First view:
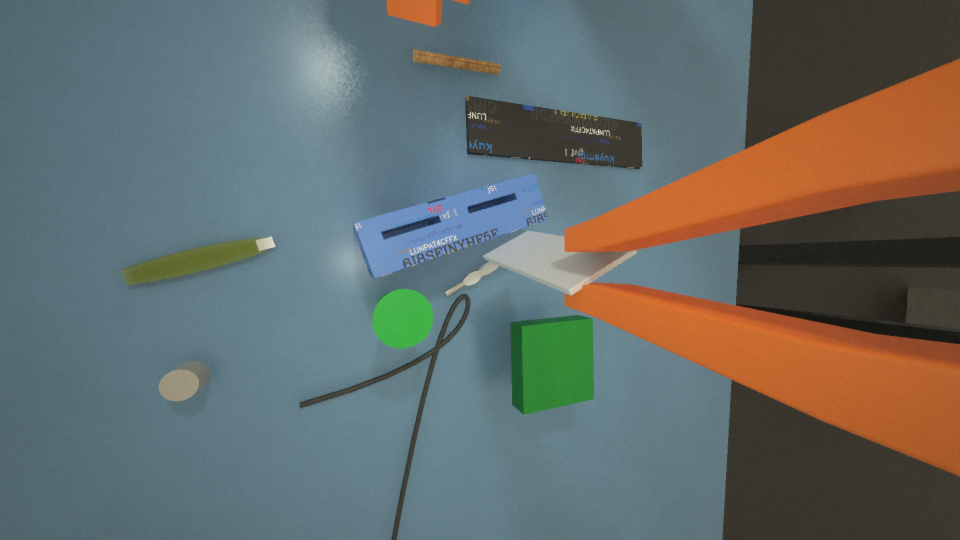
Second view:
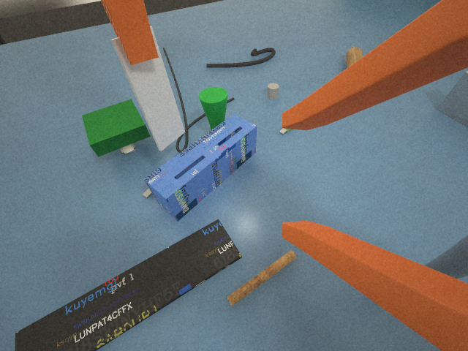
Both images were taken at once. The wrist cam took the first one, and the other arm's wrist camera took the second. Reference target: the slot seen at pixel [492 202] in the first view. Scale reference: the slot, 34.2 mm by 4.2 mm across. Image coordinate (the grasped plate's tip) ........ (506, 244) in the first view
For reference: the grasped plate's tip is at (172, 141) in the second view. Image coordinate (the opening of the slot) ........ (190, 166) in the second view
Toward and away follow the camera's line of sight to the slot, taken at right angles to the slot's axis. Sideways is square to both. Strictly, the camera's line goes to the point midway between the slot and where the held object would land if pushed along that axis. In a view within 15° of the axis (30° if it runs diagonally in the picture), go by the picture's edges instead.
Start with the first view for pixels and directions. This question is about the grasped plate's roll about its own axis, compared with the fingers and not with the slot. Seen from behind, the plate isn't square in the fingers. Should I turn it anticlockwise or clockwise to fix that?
clockwise
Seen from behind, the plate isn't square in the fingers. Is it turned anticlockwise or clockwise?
anticlockwise
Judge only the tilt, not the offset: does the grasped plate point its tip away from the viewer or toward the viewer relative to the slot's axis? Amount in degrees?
Away, 3°
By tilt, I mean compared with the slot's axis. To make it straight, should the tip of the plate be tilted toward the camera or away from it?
The tip should be tilted 3° toward the camera.
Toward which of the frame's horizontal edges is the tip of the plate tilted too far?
Toward the top edge
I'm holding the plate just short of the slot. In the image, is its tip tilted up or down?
Up
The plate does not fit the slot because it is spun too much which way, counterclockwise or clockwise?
counterclockwise
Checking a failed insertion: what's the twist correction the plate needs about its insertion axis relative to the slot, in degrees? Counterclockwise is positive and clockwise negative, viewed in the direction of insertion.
-10°
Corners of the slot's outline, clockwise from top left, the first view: (467, 206), (515, 192), (517, 199), (469, 213)
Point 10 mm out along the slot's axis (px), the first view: (499, 200)
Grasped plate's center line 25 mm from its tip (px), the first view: (526, 249)
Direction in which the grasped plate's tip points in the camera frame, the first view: [-0.38, -0.17, 0.91]
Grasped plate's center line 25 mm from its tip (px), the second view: (163, 116)
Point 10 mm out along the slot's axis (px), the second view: (187, 159)
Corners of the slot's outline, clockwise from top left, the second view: (173, 176), (202, 154), (205, 156), (176, 179)
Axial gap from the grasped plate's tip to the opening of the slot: 11.8 mm
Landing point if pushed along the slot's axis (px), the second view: (176, 150)
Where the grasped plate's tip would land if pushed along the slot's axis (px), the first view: (498, 245)
